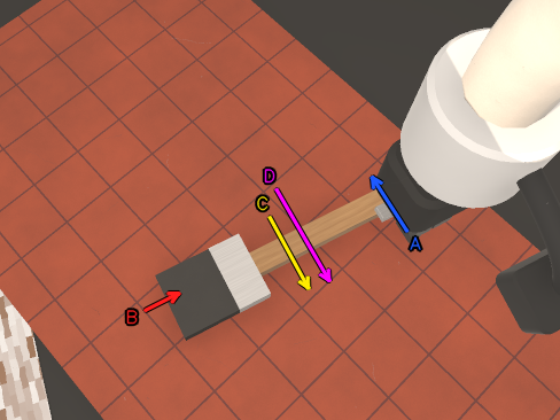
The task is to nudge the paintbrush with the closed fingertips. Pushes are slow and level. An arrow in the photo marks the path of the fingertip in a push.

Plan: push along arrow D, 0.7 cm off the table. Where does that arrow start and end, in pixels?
From [276, 189] to [329, 280]

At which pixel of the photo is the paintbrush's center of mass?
[259, 262]

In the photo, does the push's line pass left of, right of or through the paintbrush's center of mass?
Right of it

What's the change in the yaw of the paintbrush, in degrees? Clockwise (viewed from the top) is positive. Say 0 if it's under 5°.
33
